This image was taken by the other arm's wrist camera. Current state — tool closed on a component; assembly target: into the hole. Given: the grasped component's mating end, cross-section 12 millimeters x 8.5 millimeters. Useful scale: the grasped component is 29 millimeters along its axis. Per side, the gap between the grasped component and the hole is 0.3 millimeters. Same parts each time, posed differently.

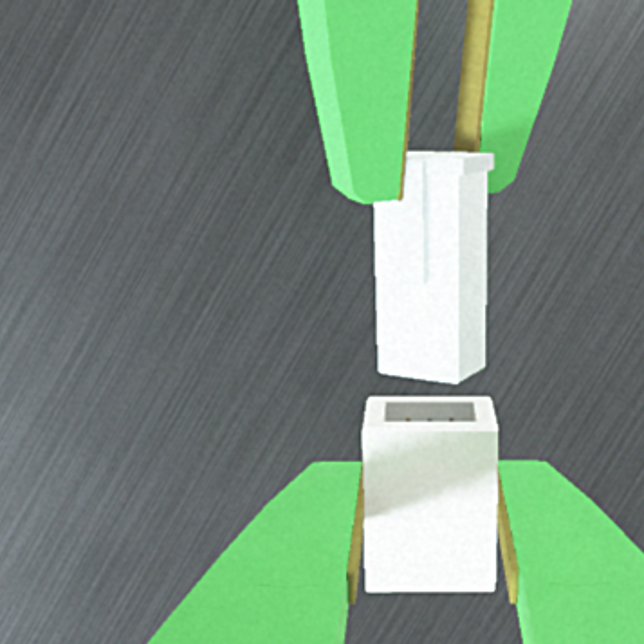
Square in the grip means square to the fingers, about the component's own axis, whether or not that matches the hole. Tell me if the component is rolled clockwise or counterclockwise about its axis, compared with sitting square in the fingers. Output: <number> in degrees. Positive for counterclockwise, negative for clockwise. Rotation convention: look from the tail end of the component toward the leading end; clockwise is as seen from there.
22

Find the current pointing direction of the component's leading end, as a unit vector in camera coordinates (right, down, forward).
[0.01, 0.95, 0.32]

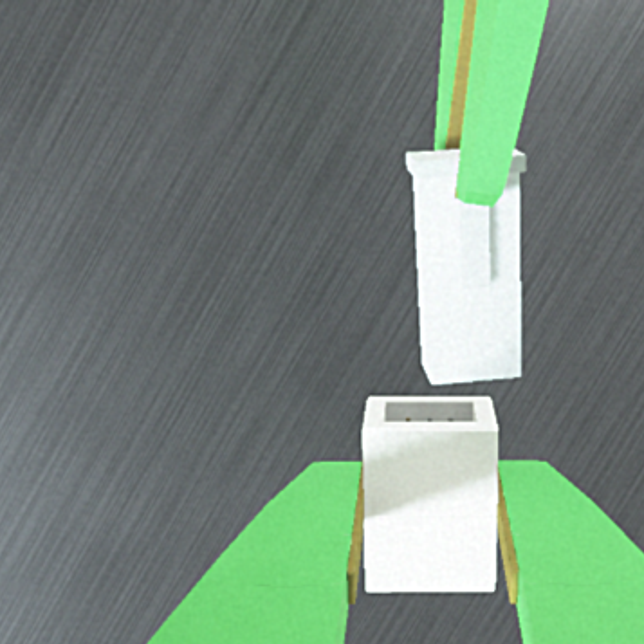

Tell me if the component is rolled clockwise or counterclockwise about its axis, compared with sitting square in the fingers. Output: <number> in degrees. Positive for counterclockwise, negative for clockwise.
0

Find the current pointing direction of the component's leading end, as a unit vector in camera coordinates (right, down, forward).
[0.04, 0.93, 0.38]

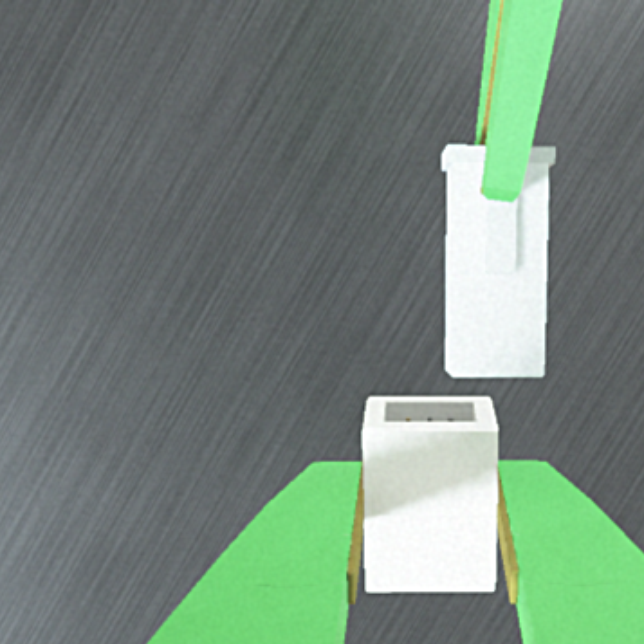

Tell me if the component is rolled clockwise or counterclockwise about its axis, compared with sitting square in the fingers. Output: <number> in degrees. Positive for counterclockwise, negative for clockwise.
3

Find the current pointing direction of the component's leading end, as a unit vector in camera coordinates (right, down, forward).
[-0.01, 0.99, 0.13]

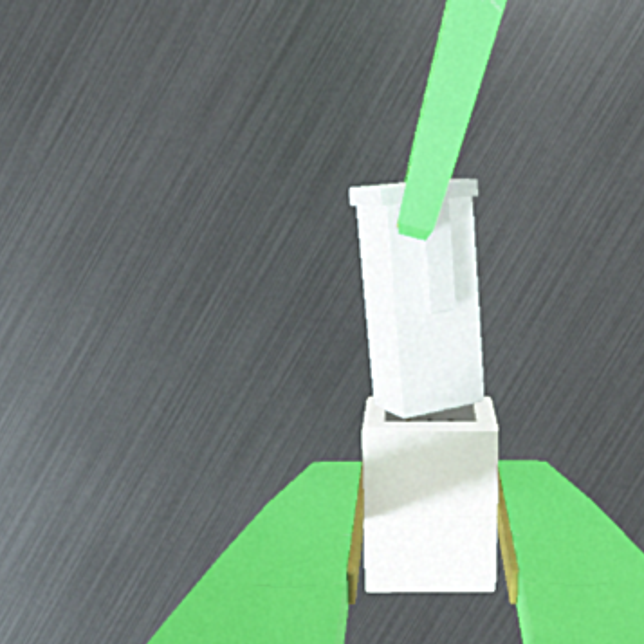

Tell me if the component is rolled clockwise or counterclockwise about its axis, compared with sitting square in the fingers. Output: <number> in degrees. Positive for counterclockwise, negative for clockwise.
28

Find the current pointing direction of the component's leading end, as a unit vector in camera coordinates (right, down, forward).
[0.07, 0.96, 0.27]

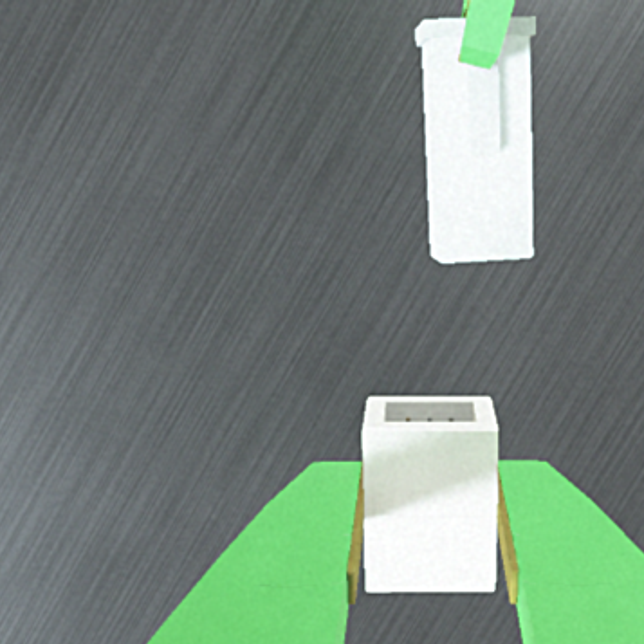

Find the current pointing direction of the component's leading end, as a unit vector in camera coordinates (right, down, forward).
[0.04, 0.97, 0.25]

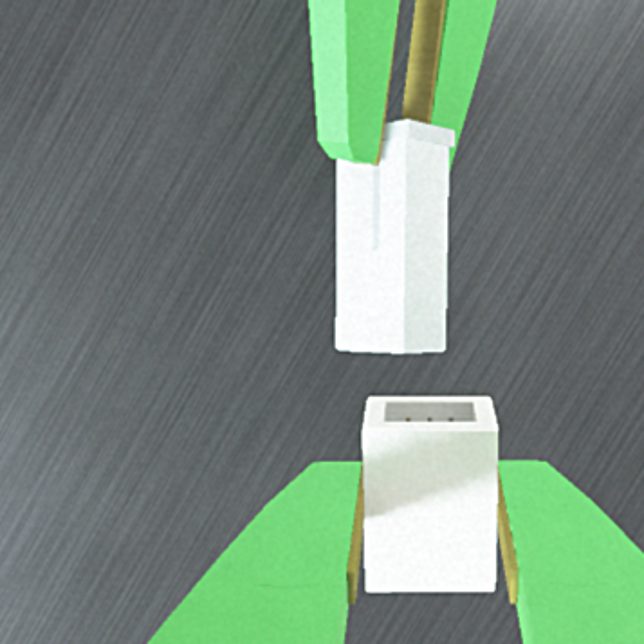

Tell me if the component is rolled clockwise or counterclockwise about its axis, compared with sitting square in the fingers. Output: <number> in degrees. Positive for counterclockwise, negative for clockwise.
-12

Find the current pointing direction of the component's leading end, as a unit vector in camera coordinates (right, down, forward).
[-0.01, 0.99, 0.10]

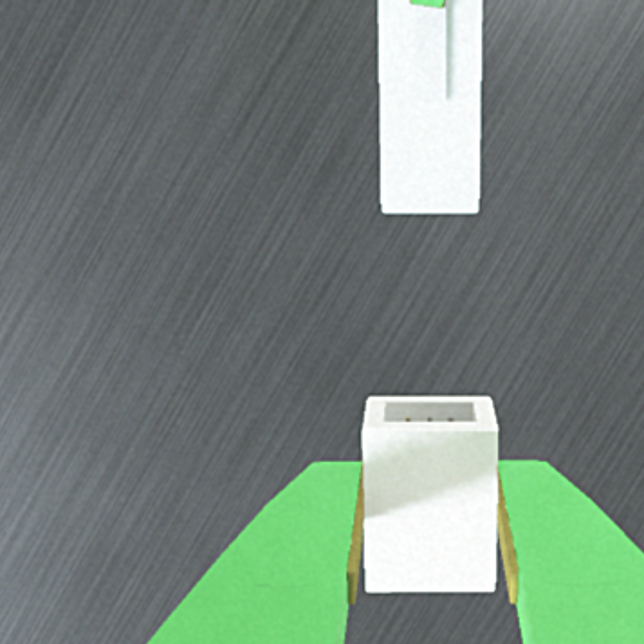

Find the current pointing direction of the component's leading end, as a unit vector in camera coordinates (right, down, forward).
[0.00, 0.95, 0.32]

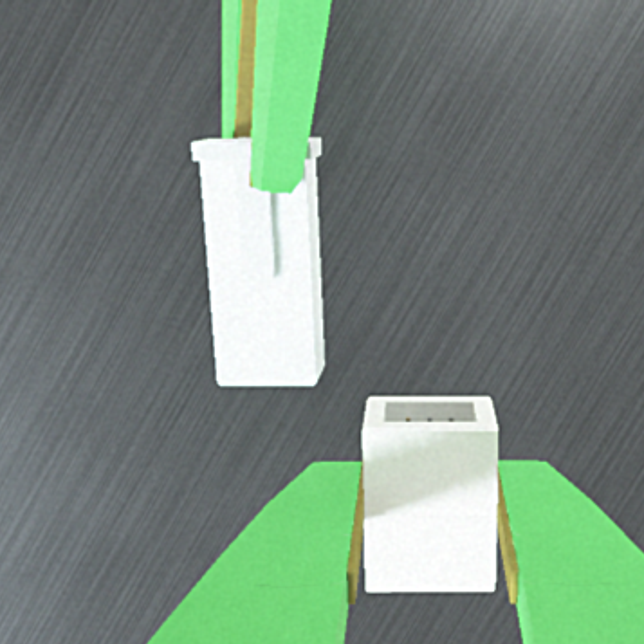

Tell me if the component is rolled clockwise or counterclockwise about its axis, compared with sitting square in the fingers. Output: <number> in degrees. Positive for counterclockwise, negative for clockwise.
-21

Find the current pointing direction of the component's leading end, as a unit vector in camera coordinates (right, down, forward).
[0.01, 0.95, 0.32]
